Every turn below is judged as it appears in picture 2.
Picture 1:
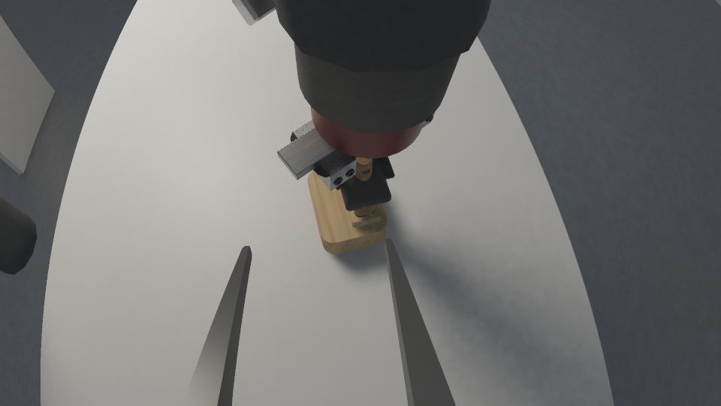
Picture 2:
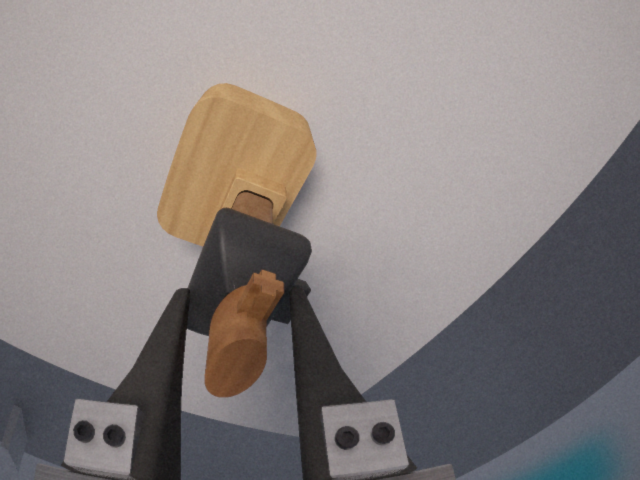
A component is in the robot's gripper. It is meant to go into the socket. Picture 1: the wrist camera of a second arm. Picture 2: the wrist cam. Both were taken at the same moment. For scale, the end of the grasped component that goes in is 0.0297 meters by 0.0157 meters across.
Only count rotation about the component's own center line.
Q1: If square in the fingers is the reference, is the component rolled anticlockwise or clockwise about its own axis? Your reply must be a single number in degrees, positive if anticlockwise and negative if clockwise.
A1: -24
